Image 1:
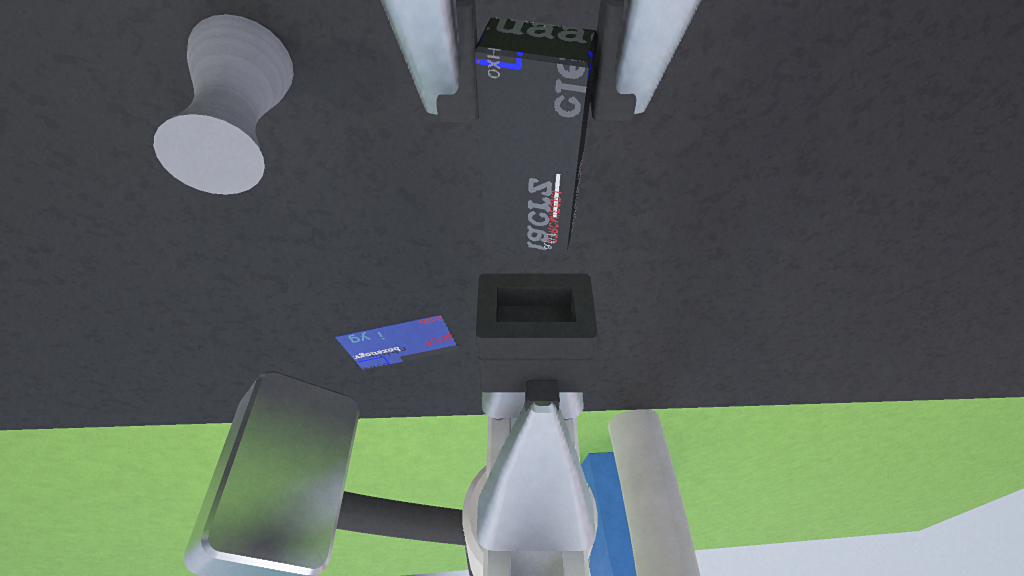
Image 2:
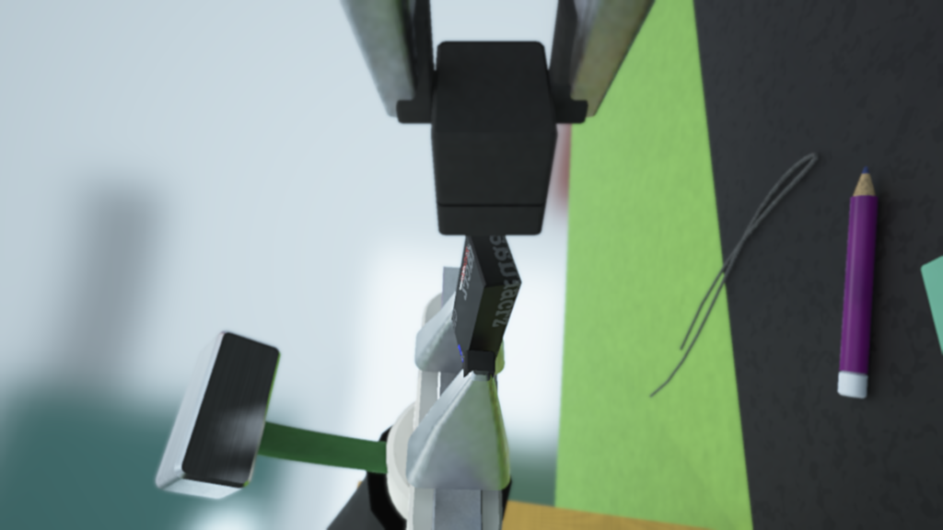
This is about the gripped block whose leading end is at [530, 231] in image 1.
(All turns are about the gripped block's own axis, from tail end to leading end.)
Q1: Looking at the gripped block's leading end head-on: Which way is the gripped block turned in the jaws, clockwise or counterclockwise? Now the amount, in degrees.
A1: 14.0 degrees counterclockwise

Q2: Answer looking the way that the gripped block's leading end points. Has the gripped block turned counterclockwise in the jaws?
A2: no

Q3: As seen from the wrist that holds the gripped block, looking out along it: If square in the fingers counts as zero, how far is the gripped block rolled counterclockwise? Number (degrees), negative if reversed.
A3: -14.0

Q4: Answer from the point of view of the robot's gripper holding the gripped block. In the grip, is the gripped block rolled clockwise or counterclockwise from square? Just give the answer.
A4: clockwise
